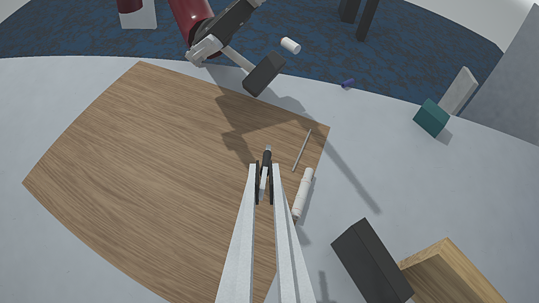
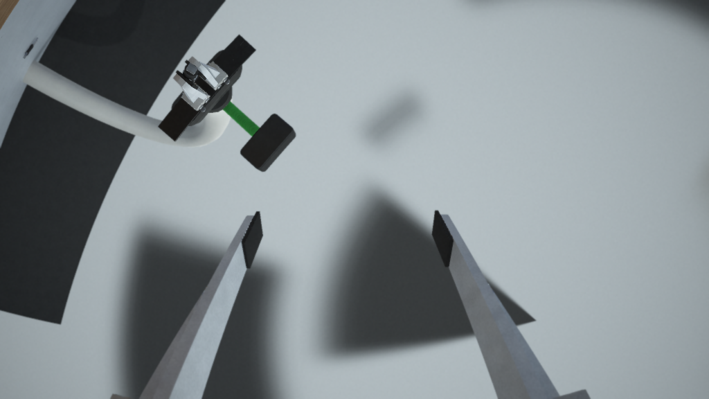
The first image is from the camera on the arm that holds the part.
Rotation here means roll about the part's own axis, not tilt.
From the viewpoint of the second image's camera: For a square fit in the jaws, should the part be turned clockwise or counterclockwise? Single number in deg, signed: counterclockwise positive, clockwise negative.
-9
